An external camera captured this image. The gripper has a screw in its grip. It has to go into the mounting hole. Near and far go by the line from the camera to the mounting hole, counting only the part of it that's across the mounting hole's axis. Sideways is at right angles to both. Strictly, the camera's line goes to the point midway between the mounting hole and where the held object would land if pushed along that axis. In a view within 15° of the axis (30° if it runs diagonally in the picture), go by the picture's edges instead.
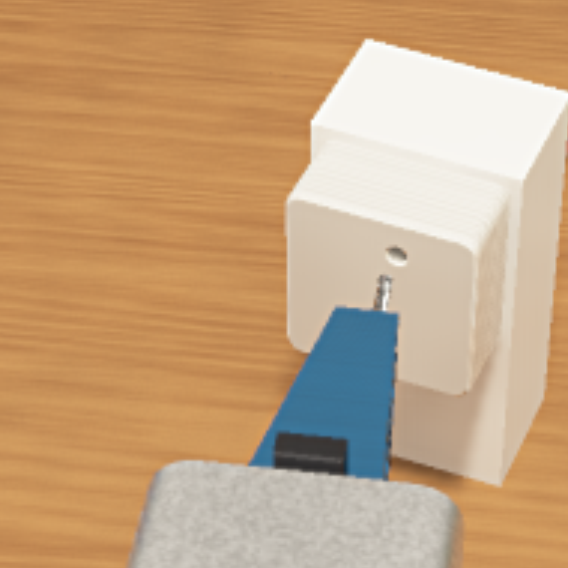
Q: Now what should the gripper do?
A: Swing the screw's back end 12 degrees left and 8 degrees away from the camera, pivoting on its tip. Shift the screw 0.5 mm left. Then guide it straight in.
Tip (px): (385, 279)
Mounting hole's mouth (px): (396, 256)
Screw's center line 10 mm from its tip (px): (379, 309)
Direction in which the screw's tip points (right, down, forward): [0.07, -0.69, 0.72]
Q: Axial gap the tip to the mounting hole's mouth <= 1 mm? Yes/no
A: No
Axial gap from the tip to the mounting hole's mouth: 7.7 mm
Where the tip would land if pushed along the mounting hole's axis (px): (399, 256)
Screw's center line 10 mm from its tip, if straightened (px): (368, 309)
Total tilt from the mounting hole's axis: 14 degrees
